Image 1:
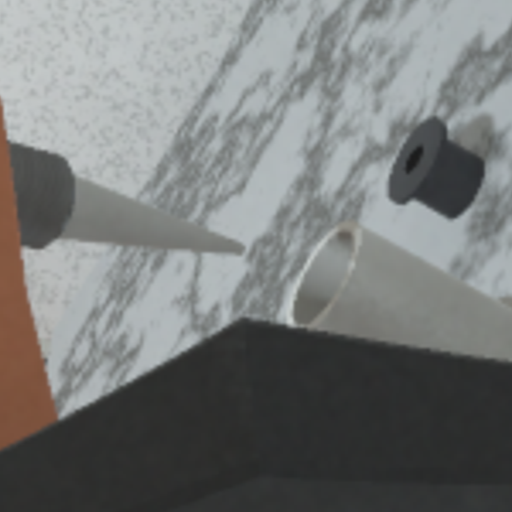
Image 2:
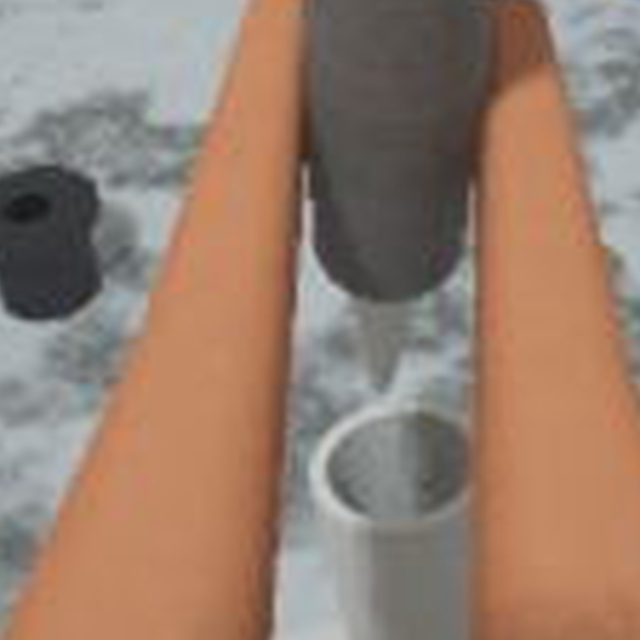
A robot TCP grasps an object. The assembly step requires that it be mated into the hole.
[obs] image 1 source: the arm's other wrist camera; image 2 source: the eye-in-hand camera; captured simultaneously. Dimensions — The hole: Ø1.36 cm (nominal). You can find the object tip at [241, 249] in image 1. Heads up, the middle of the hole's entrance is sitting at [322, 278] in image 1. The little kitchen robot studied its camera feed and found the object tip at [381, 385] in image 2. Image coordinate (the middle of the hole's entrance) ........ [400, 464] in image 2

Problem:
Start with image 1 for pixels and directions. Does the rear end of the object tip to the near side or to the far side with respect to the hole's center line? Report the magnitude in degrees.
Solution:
Near side, 23°
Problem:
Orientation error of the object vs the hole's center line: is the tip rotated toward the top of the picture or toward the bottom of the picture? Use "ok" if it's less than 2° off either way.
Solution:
Up
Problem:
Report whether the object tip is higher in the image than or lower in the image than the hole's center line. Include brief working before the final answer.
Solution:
Tip at [241, 249], hole at [322, 278]
Gap along the axis ≈ 11.9 mm
Pushed straight in, it lands at [319, 291]
Its miss has a component of 12.9 px toward the bottom of the picture
Scale that way ≈ 7.98 px/mm
Offset = 12.9 / 7.98 = 1.6 mm
=> Lower
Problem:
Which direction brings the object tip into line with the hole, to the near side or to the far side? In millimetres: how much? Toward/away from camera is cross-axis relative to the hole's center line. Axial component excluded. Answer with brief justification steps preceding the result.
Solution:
Image 1: tip at [241, 249], hole at [322, 278]
Image 2: tip at [381, 385], hole at [400, 464]
Let g be the gap along the axis, d the offset away from image 1's camera, and s the offset downward in image 1
s ≈ 1.6 mm
In image 1 it looks 10.7 mm out along the axis: 0.93 g + 0.36 d = 10.7
In image 2 it looks -0.4 mm across the axis (right is positive): -0.62 d - 0.78 s = -0.4
Solving: g = 12.0 mm, d = -1.4 mm
=> Far side, 1.4 mm
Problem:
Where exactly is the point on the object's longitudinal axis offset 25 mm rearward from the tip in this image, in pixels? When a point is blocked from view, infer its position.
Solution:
[69, 207]
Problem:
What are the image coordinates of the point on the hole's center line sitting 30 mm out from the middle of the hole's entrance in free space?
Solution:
[120, 169]
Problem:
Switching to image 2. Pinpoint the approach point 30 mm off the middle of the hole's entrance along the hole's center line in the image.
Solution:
[354, 203]
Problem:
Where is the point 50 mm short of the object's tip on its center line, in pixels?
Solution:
[396, 60]
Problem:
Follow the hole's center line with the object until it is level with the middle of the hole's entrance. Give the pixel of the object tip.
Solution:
[399, 480]
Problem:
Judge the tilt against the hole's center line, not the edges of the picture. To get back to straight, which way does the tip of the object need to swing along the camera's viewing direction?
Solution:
Toward the camera
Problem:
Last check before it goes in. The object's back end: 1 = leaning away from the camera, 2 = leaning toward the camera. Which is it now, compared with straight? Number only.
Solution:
2
